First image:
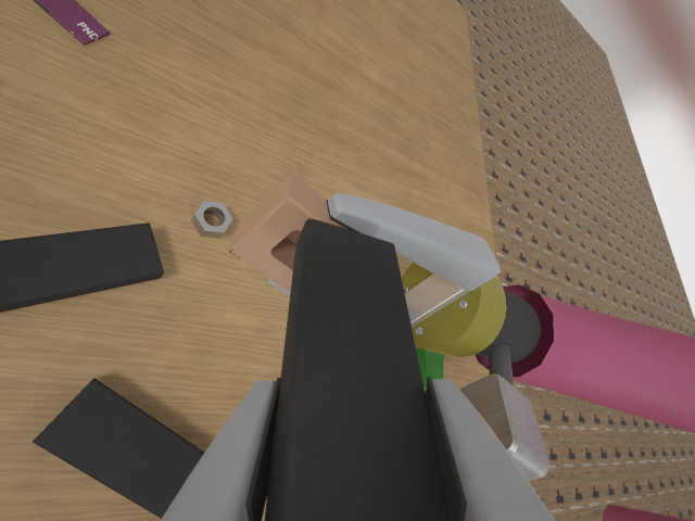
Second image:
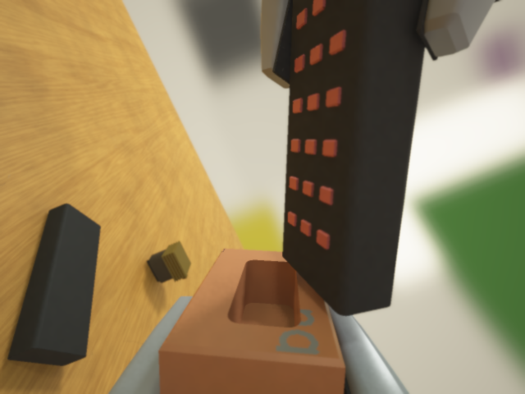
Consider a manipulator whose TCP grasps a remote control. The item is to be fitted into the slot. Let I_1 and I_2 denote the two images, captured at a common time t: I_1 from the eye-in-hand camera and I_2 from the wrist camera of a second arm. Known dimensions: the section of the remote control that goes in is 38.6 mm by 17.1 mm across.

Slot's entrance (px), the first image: [317, 266]
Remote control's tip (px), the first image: [345, 246]
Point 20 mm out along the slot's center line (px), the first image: [314, 299]
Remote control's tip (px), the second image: [327, 276]
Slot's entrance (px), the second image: [267, 285]
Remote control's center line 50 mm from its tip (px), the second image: [340, 115]
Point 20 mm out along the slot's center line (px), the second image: [269, 226]
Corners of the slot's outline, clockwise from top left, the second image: [246, 259], [295, 262], [301, 328], [224, 322]
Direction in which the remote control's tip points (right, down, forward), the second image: [-0.02, 0.98, 0.20]
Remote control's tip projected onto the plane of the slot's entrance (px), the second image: [326, 287]
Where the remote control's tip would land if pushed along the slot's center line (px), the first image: [345, 240]
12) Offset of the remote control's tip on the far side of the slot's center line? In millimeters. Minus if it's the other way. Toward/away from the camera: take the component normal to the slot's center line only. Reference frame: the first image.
-15.3
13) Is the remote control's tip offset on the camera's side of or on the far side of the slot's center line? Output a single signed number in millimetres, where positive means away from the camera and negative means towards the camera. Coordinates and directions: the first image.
-15.3
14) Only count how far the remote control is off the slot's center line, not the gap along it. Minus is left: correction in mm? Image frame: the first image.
-11.5 mm
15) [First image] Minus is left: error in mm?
11.5 mm
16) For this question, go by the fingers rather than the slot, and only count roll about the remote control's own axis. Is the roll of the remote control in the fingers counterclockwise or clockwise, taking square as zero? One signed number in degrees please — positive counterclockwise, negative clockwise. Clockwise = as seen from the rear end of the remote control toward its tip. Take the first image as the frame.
-23.5
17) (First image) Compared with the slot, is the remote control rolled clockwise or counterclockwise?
Counterclockwise
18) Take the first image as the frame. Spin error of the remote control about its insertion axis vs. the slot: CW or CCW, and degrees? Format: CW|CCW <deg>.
CCW 23.7
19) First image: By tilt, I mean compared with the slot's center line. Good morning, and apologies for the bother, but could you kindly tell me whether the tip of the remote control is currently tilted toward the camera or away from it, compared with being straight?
Toward
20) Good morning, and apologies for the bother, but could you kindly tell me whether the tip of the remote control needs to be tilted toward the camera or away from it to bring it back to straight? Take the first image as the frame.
Away
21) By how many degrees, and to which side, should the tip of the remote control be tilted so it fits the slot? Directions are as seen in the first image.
2.0° to the right
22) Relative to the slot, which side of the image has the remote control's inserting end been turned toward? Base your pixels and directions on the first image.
Left
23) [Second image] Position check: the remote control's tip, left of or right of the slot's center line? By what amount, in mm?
Right, 18.9 mm
